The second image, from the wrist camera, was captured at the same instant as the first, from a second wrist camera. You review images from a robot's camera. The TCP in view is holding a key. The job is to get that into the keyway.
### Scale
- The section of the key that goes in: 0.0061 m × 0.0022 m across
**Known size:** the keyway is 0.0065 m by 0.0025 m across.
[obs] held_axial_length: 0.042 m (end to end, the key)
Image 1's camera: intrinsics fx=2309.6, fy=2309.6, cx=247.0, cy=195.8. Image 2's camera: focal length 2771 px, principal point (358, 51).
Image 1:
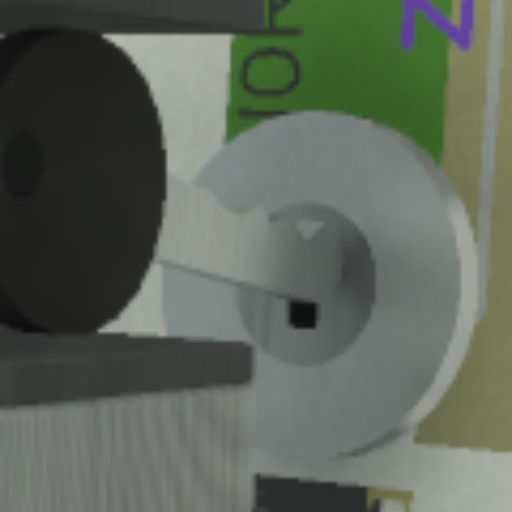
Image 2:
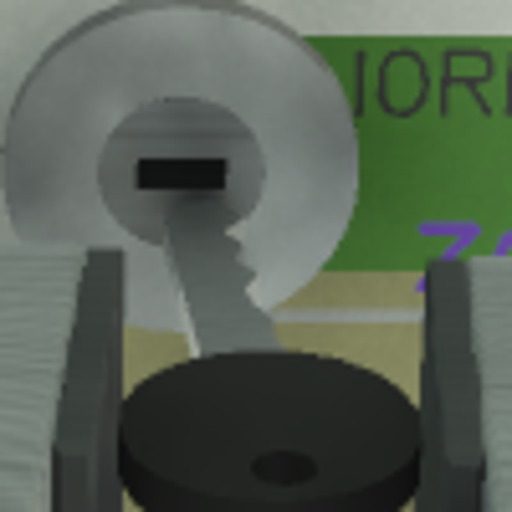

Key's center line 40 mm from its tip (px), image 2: (287, 502)
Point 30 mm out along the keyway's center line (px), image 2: (192, 375)
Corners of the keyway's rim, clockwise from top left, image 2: (137, 157), (226, 157), (226, 189), (136, 189)
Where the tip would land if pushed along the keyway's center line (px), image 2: (200, 207)
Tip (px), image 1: (329, 266)
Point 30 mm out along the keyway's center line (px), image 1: (60, 261)
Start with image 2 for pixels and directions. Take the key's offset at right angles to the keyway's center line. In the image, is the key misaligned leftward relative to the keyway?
No
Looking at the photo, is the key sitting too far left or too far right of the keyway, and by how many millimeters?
Too far right, 1.2 mm
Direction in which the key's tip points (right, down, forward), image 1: [0.53, 0.18, 0.83]
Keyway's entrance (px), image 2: (181, 173)
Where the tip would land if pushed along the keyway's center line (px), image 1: (337, 267)
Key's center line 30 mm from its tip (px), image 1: (88, 191)
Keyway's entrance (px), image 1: (304, 284)
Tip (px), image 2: (200, 214)
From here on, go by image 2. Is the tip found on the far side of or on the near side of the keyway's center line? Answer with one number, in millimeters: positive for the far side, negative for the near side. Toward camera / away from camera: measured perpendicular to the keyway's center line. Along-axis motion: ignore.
2.8
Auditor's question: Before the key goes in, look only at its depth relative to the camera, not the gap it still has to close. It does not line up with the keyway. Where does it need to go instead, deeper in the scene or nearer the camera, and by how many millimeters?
Nearer the camera, 2.8 mm
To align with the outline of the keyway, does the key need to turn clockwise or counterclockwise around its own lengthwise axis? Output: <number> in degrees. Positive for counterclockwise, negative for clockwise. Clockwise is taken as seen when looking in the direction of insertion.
0
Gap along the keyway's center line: 1.2 mm
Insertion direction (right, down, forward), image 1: [0.53, 0.08, 0.84]
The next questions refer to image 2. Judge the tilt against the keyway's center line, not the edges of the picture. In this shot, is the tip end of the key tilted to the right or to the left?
It's tilted to the left.
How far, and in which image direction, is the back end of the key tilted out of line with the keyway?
6° to the right
